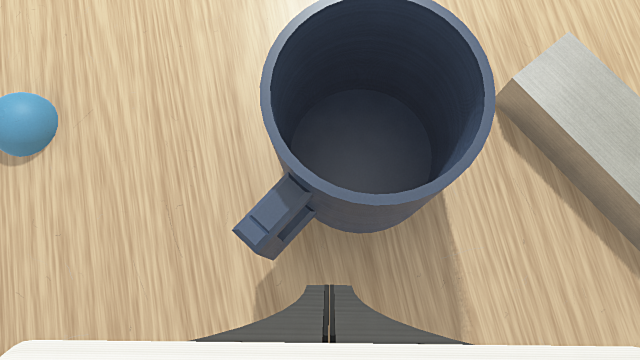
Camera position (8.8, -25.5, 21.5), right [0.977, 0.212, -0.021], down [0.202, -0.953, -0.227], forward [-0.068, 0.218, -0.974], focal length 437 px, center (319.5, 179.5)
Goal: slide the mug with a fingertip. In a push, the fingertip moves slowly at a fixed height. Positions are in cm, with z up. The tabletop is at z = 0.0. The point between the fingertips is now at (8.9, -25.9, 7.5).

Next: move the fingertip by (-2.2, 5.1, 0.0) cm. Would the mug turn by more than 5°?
Yes.

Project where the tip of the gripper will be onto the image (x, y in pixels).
(297, 131)

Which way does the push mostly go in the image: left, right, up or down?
up

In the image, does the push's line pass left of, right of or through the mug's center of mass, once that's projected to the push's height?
Left of it
